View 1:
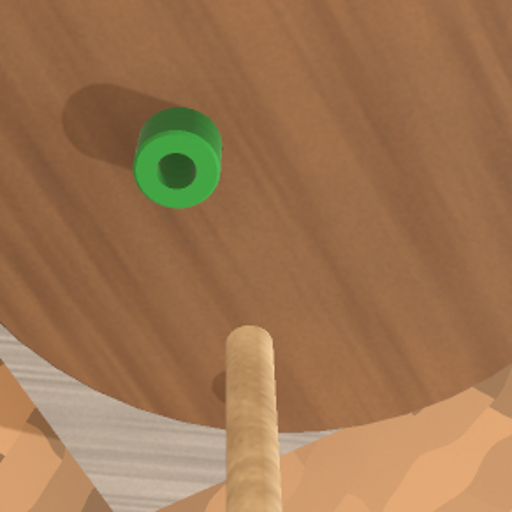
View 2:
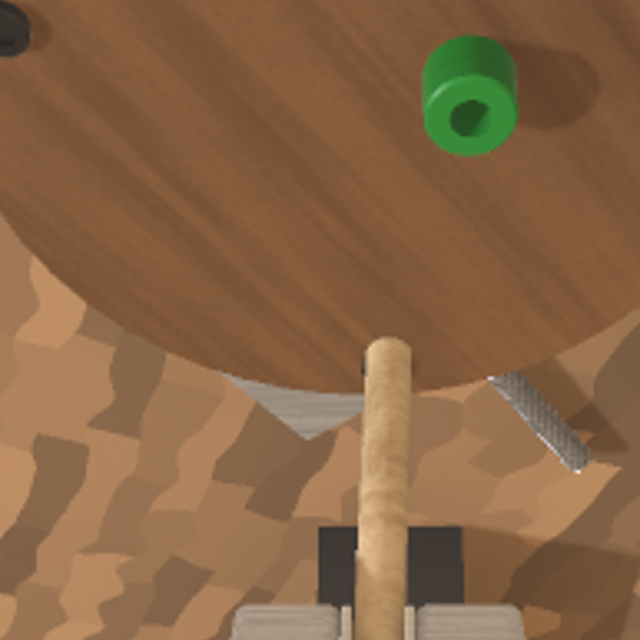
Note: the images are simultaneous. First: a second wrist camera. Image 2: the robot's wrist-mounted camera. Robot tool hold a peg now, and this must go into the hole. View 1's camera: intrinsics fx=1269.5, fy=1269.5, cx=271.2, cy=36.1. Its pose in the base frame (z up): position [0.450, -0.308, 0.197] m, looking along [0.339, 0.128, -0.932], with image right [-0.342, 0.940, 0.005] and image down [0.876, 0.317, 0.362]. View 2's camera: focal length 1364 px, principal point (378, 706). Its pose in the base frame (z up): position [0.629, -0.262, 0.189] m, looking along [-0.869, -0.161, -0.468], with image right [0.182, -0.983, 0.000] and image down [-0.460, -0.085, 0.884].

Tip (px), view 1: (249, 343)
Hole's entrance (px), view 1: (176, 171)
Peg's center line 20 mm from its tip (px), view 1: (253, 482)
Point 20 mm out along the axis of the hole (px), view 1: (164, 253)
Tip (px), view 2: (389, 352)
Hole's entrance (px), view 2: (471, 119)
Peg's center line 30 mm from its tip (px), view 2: (380, 590)
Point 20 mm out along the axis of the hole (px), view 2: (476, 243)
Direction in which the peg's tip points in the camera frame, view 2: [0.03, -0.88, 0.48]
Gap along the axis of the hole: 35.5 mm
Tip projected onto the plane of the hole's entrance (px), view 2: (388, 121)
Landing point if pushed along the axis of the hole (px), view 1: (252, 180)
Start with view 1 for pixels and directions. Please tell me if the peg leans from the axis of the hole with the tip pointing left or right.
Left
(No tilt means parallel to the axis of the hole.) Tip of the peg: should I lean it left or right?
Right.
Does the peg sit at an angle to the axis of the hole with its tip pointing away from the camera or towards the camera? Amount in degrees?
Towards, 1.1°
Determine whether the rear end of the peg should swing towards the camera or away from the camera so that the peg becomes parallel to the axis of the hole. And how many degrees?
Towards, 1.1°
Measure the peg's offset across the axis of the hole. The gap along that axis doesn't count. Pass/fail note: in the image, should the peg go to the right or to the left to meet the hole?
To the left
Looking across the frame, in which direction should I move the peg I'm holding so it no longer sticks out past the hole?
To the left.
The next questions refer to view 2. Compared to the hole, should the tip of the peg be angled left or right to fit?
Left.
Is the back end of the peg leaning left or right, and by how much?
Left, 1.8°
